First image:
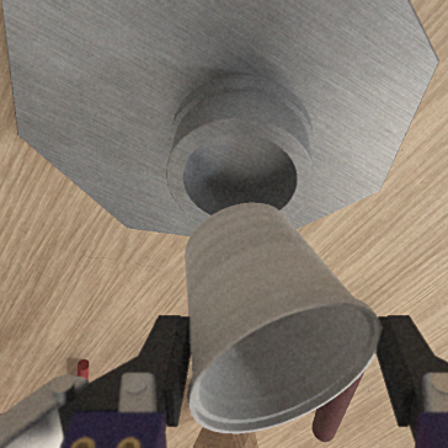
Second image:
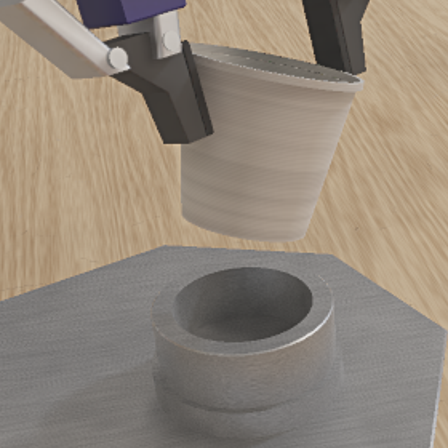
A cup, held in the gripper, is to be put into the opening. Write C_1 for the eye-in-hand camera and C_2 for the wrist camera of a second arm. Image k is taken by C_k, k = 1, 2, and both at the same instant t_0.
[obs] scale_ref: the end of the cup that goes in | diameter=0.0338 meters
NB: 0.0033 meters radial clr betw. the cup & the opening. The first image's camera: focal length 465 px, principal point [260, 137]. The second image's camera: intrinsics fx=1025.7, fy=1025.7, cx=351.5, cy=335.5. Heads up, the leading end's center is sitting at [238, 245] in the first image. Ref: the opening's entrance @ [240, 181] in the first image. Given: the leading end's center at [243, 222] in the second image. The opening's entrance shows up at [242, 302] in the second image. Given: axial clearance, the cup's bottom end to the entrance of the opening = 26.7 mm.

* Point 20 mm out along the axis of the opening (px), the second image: [236, 241]
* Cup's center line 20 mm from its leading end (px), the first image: [259, 296]

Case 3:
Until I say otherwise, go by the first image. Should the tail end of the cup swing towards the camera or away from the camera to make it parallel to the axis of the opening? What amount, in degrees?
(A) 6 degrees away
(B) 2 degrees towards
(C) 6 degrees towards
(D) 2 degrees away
D

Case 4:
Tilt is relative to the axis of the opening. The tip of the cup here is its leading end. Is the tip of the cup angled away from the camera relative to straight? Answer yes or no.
yes
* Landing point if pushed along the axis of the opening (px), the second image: [251, 306]
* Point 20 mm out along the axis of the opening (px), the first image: [238, 221]
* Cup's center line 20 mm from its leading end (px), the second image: [255, 150]

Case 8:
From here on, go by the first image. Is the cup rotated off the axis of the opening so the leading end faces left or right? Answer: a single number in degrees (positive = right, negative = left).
-19
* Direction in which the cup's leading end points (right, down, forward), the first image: [-0.33, -0.53, 0.78]
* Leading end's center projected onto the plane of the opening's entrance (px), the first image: [241, 188]

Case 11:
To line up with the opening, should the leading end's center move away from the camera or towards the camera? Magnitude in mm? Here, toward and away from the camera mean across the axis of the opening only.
3 mm towards

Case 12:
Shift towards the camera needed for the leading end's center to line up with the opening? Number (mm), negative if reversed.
3

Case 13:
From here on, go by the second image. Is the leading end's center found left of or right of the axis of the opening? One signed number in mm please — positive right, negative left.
2

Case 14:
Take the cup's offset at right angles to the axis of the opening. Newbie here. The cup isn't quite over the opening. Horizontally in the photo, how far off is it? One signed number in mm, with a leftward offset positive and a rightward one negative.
-2 mm
